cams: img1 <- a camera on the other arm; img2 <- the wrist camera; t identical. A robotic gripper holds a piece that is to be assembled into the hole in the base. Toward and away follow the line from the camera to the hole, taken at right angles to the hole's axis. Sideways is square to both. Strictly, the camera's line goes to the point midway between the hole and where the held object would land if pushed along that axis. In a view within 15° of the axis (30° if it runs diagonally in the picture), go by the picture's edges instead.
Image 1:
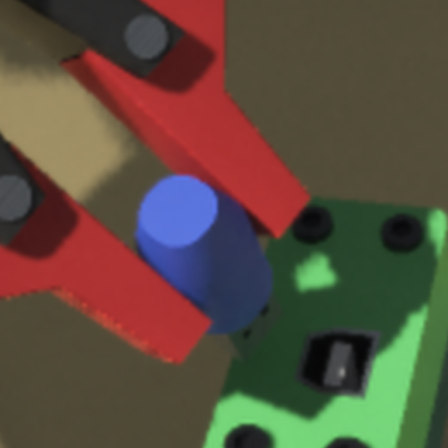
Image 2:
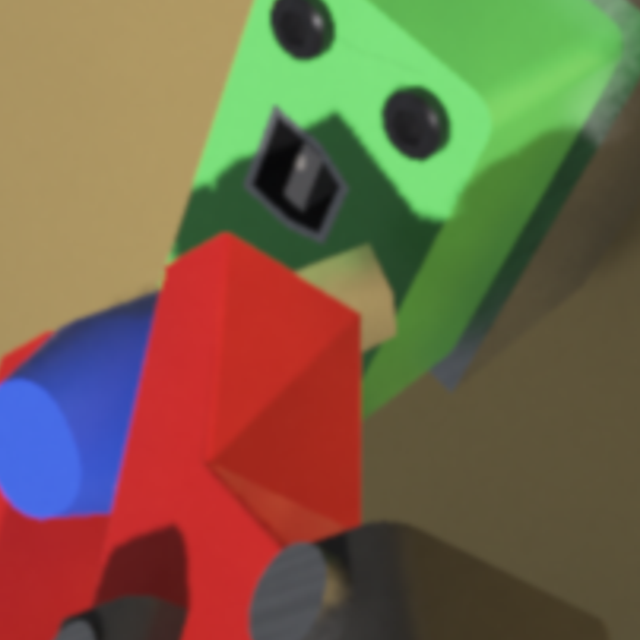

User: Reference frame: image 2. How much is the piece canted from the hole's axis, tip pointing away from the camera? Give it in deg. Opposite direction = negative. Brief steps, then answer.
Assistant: If it were straight, the piece would be seen about 51° from end-on
It's seen about 39° from end-on
Its rear end leans 51 - 39 = 12° nearer to the camera, so its tip points further from the camera
So: 12
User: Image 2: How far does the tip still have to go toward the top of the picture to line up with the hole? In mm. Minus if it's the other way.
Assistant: 11.0
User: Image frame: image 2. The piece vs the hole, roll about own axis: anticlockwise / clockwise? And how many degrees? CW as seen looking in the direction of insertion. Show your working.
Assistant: Across its tip, its midline runs from [334, 260] to [372, 344]
Matched to the hole, that would run from [322, 272] to [385, 333]
So it's rolled about 26° clockwise
So: clockwise, 26°
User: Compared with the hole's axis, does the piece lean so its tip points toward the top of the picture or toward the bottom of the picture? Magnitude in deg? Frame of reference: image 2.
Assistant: down, 7°
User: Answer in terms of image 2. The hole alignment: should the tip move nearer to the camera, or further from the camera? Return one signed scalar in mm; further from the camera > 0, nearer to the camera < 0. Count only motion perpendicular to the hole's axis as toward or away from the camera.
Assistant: 4.3
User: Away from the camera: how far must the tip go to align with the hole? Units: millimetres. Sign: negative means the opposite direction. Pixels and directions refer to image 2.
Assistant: 4.3
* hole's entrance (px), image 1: [336, 360]
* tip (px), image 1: [242, 323]
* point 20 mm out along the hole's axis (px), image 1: [315, 263]
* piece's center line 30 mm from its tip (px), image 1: [184, 221]
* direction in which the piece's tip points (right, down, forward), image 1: [0.05, 0.31, 0.95]
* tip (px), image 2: [353, 302]
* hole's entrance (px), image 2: [296, 180]
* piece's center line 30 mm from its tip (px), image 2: [63, 433]
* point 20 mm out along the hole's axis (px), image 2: [109, 281]
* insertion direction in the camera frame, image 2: [0.59, -0.34, 0.73]
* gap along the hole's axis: 5.0 mm
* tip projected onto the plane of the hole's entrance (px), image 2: [393, 275]
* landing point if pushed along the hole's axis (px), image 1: [249, 346]
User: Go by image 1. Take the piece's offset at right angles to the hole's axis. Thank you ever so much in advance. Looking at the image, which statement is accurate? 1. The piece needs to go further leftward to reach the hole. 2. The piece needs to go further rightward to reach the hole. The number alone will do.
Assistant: 2
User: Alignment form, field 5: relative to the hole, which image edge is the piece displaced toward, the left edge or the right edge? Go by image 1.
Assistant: Left edge
